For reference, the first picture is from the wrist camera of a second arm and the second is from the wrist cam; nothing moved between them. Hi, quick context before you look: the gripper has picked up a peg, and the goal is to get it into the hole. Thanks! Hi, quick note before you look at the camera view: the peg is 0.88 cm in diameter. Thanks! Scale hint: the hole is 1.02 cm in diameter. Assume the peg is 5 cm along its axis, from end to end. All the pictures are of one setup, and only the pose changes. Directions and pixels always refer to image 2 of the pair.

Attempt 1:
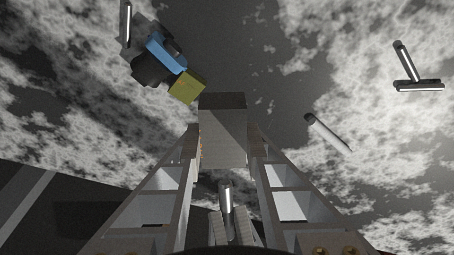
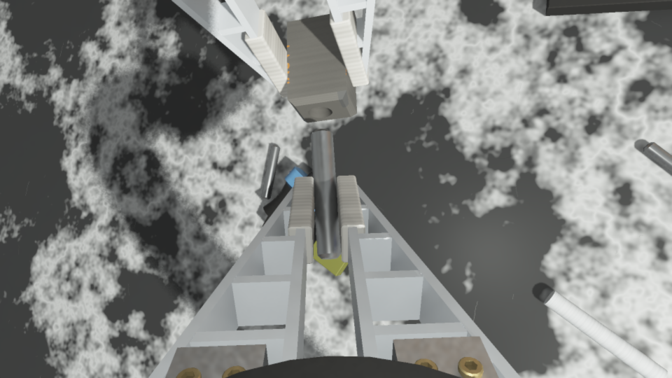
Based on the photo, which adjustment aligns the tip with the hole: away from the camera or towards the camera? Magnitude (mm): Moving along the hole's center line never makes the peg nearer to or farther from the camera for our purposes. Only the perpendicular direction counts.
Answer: 7 mm away
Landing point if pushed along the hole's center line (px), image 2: (320,105)

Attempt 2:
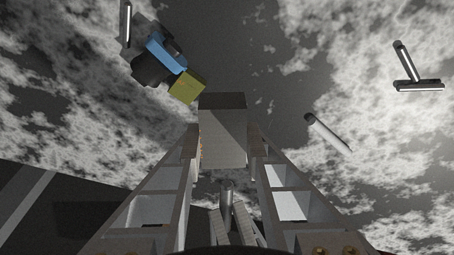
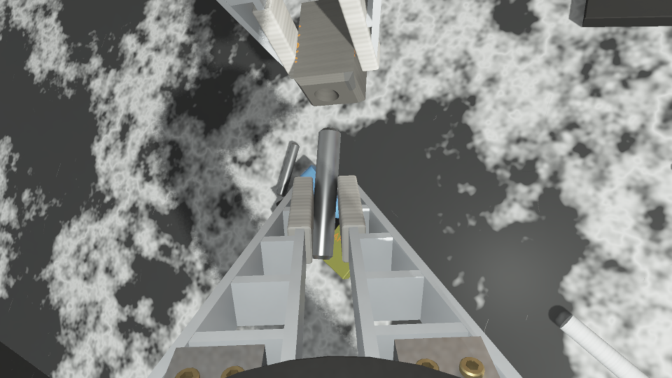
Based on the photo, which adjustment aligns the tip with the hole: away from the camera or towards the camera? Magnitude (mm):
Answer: 3 mm away
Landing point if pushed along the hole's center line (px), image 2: (332,91)

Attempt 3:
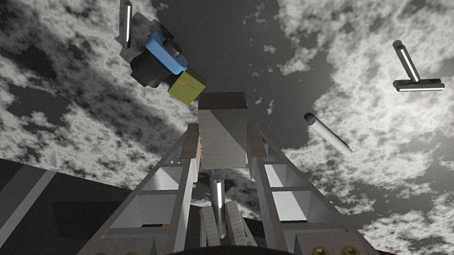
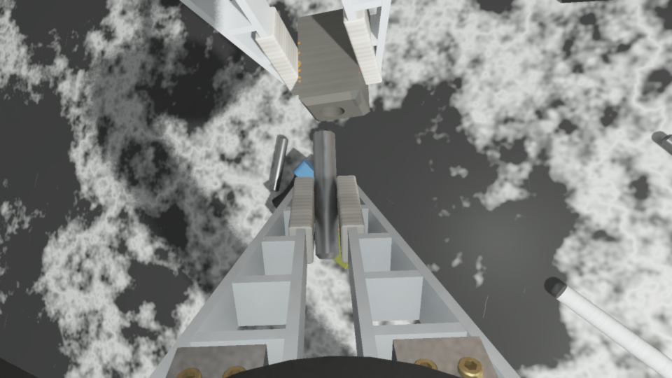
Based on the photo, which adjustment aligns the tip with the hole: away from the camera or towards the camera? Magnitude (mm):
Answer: 3 mm away
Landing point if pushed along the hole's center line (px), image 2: (323,108)
